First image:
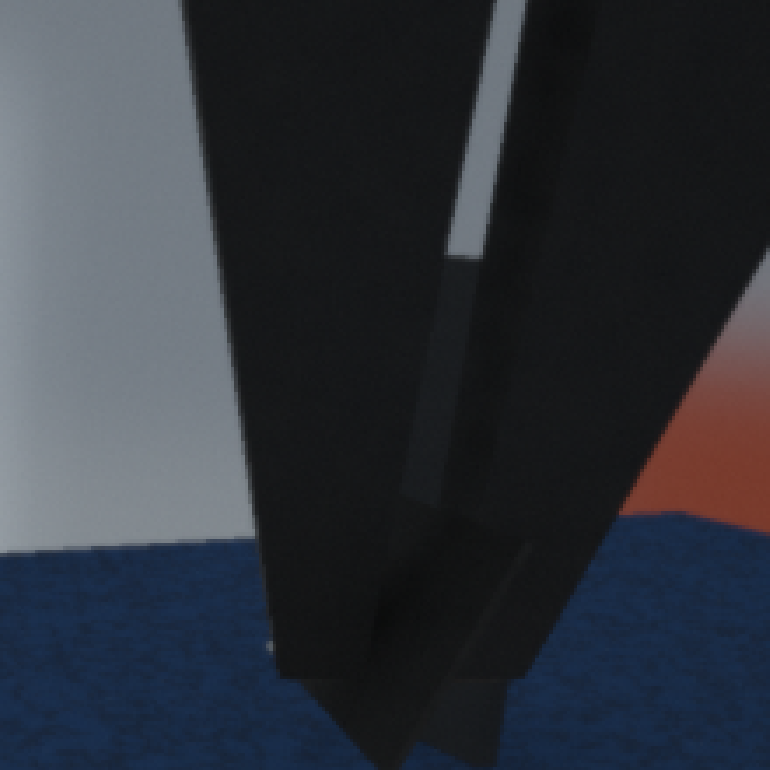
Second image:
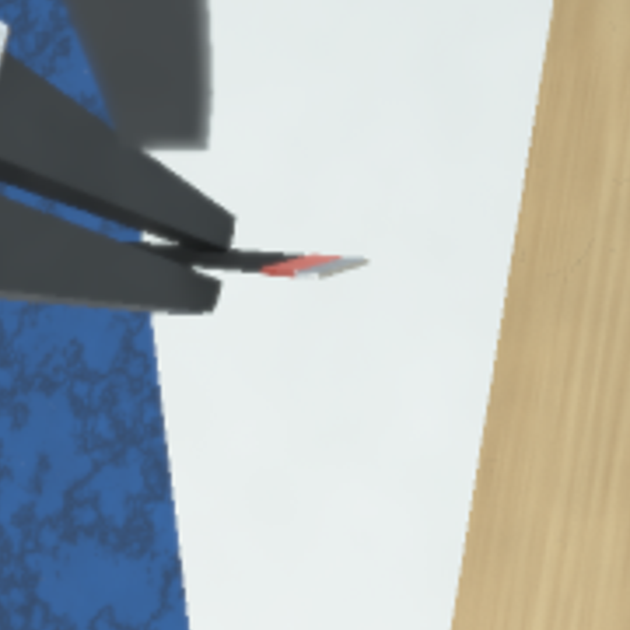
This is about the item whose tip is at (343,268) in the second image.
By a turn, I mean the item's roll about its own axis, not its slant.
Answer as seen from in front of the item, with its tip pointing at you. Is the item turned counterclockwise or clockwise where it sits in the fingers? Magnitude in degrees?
counterclockwise, 27 degrees
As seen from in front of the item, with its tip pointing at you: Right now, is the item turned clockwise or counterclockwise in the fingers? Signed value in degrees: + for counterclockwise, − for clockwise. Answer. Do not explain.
27
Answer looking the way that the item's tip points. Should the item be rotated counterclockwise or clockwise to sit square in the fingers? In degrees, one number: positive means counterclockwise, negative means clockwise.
27
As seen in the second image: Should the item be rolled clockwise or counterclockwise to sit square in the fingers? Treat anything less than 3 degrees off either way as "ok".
clockwise
